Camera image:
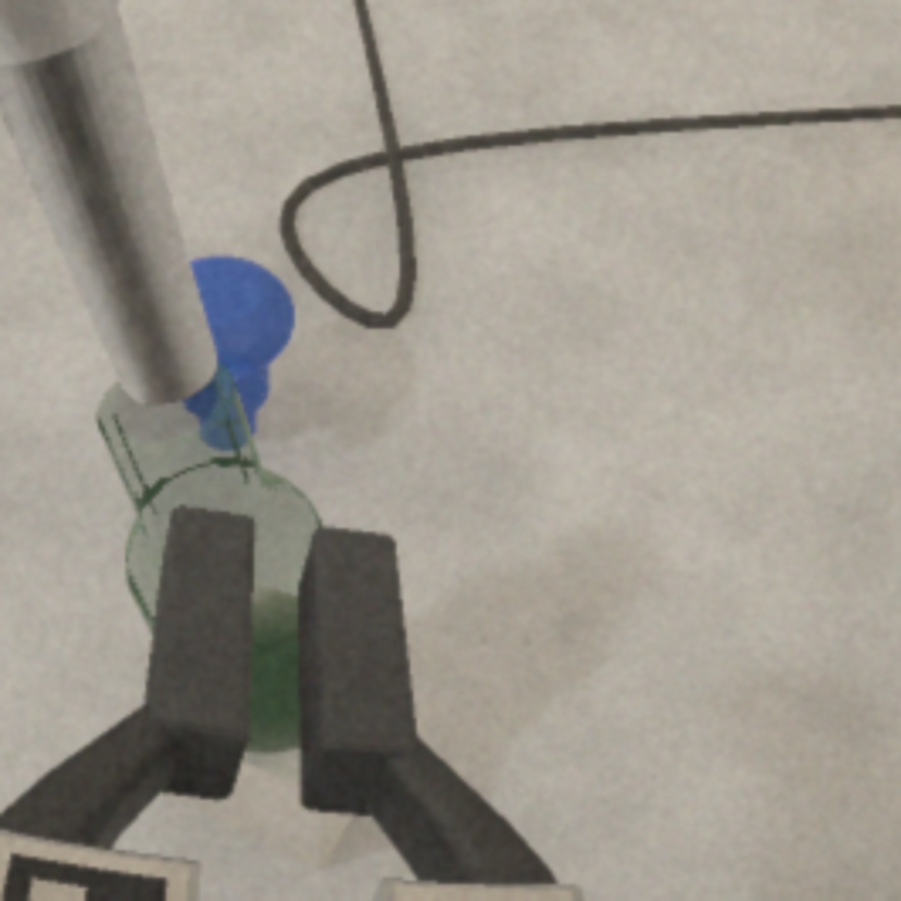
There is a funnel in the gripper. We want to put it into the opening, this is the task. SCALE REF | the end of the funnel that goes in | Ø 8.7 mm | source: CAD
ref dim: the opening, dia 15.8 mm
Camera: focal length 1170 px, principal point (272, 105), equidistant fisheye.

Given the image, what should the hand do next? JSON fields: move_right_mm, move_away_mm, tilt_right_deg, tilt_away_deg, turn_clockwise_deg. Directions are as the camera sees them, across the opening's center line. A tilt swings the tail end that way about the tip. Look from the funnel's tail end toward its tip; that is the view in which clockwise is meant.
{"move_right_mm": -1.4, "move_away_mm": 65.8, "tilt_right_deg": 0, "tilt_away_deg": 0, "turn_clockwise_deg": 0}
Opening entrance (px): (165, 402)
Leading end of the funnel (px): (168, 369)
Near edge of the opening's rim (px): (178, 436)
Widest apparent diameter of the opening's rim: 109 px
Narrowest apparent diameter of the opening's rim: 71 px
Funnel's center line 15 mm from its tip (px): (104, 194)
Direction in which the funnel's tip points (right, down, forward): [0.22, 0.85, 0.49]
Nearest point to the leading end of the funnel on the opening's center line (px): (32, 34)
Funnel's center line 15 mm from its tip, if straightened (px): (105, 193)
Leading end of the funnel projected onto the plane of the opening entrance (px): (326, 772)
